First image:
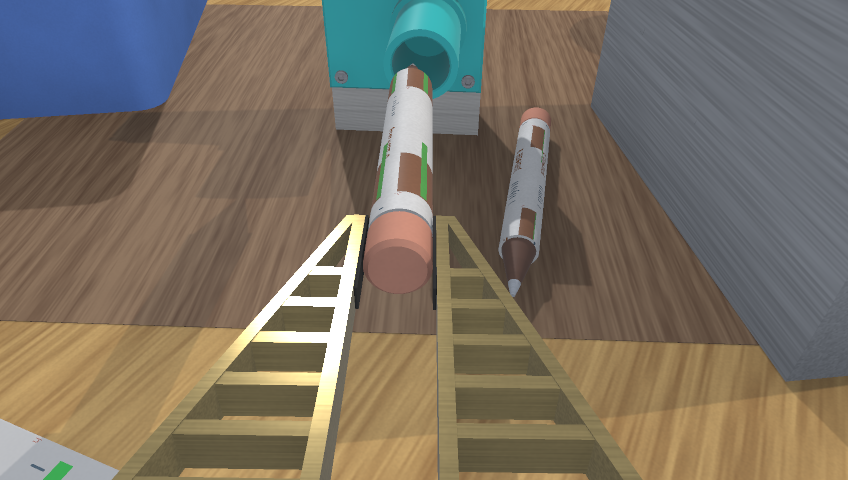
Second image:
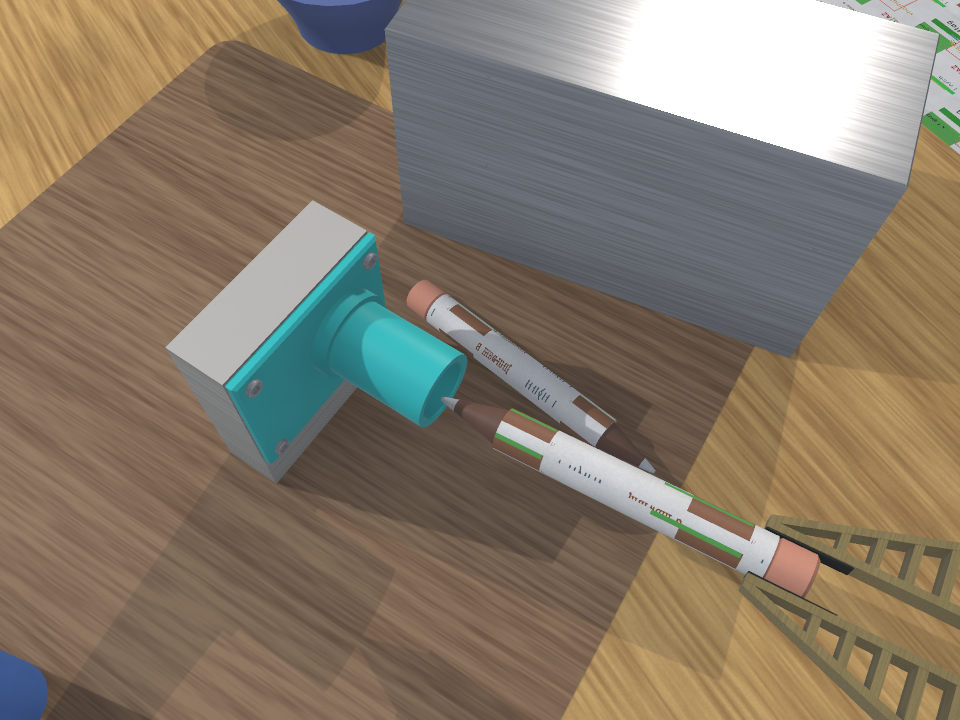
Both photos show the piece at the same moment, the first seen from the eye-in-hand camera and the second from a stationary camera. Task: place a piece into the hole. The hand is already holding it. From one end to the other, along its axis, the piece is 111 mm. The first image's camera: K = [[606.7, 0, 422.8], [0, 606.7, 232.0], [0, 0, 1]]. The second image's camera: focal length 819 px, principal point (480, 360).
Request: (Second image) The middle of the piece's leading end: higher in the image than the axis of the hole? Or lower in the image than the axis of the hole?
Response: Lower
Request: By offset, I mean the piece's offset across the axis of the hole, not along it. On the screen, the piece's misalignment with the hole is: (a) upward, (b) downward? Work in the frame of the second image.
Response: (b) downward
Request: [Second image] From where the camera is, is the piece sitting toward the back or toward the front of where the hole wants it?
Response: front
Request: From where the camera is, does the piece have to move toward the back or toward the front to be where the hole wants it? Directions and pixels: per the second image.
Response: back
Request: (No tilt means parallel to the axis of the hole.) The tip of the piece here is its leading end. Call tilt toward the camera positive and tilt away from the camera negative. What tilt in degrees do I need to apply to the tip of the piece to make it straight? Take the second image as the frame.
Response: +2°
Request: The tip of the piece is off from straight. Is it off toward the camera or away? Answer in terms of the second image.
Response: away
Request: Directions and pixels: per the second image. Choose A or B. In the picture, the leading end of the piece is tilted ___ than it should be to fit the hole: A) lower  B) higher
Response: A
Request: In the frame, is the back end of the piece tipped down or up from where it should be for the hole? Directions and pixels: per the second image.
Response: up
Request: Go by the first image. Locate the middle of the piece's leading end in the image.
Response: (412, 65)
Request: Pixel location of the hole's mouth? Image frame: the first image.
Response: (420, 66)
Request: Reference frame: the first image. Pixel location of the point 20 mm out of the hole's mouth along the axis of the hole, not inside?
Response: (415, 92)
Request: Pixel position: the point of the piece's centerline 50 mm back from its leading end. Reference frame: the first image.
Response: (408, 128)
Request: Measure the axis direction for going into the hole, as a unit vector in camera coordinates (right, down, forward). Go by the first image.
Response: [0.08, -0.62, 0.78]
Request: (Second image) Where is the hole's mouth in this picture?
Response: (443, 391)
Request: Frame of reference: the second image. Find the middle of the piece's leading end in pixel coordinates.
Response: (442, 398)
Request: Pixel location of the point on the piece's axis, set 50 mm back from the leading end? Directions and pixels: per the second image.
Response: (594, 473)
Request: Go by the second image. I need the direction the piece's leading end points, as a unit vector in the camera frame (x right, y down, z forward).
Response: [-0.87, -0.40, 0.29]
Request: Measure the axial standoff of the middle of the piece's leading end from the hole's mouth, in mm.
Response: 1 mm
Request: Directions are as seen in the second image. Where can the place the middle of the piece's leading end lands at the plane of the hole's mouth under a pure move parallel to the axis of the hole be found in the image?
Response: (438, 396)
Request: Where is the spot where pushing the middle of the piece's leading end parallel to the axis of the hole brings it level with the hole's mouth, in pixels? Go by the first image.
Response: (413, 64)
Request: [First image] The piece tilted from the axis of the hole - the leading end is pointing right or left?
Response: Left
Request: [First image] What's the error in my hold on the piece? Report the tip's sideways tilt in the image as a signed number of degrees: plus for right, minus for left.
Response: -3°
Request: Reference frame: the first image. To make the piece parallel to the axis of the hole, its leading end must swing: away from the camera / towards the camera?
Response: Towards
